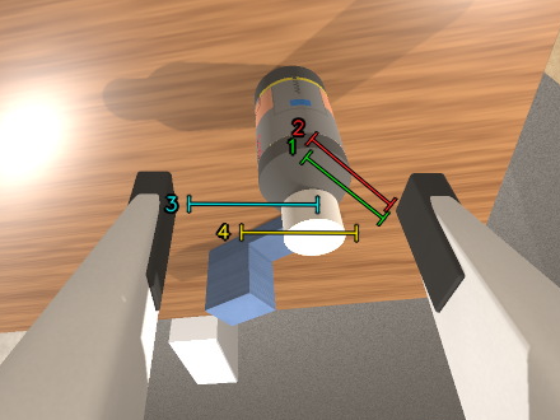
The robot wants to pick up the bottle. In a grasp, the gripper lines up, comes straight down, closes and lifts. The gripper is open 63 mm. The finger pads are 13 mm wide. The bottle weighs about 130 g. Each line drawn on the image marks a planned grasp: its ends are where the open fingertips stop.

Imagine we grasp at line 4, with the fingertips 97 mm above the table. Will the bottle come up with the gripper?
No.
